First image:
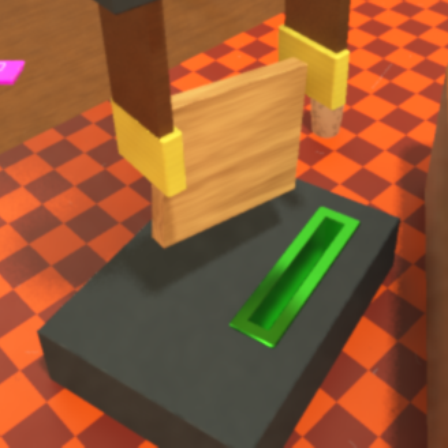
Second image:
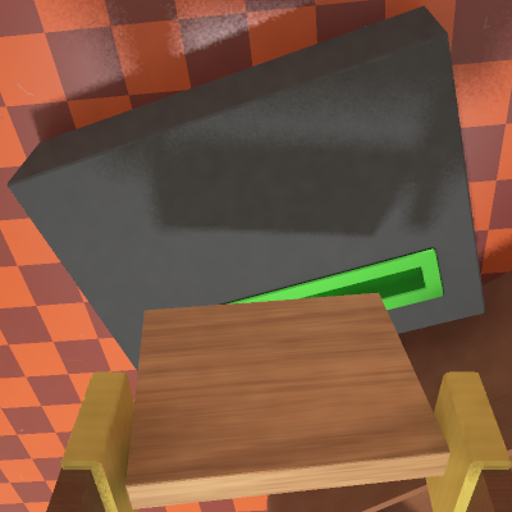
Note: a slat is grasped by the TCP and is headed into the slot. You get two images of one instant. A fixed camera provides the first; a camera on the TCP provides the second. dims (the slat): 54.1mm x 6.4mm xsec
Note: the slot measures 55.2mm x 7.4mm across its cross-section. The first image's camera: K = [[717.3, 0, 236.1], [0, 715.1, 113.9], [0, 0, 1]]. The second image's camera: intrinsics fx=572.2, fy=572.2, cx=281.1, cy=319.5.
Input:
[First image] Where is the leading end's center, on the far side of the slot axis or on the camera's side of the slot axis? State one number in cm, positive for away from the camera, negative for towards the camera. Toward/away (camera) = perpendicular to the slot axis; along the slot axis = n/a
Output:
+0.16

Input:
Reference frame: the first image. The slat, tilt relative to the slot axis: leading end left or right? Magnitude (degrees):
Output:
4° left

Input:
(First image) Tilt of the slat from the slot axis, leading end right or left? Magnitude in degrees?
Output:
4° left

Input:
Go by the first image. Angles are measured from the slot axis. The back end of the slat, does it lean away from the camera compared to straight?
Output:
Yes

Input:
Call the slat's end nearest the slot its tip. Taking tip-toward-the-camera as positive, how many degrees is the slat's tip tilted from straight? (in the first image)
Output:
7 degrees

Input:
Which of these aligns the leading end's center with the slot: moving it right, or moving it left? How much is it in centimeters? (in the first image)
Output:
2.42 cm right

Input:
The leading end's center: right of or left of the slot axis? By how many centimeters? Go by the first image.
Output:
2.42 cm left

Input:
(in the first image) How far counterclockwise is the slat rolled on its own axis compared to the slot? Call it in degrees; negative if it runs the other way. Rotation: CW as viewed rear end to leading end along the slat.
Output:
-18
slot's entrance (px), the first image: (299, 268)
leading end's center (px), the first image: (227, 211)
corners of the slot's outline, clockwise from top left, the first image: (326, 217), (344, 224), (268, 329), (248, 319)
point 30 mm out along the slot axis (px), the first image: (302, 204)
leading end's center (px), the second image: (264, 312)
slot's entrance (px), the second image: (327, 302)
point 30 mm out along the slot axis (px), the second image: (334, 378)
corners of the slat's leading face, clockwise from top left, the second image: (144, 309), (378, 292), (375, 314), (148, 332)
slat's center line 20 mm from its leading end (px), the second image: (273, 369)
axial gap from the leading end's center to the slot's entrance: 2.51 cm
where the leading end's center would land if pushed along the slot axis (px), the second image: (266, 252)
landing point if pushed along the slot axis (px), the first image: (229, 264)

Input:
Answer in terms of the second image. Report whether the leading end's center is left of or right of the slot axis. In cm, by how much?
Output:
1.64 cm left

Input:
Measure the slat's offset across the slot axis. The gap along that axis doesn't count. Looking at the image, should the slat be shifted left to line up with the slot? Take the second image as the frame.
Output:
No
